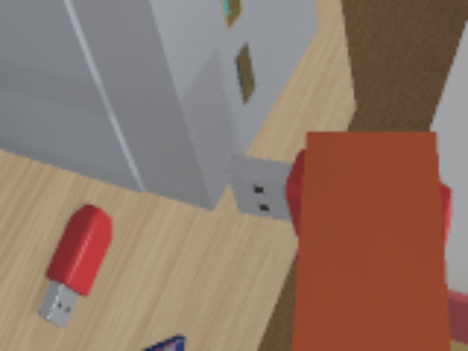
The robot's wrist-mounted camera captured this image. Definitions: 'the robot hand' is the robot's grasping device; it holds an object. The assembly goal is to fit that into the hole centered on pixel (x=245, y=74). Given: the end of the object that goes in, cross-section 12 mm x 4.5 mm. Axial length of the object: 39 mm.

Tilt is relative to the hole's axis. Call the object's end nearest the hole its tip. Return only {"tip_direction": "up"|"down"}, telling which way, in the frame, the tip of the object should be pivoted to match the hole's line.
{"tip_direction": "up"}

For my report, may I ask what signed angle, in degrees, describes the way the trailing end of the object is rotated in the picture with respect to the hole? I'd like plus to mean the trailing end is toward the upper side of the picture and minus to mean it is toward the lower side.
+6°

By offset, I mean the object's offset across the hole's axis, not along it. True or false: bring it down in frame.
False

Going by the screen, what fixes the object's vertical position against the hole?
Bring it higher

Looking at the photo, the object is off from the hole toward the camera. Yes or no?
Yes

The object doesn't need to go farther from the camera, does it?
Yes, it does.
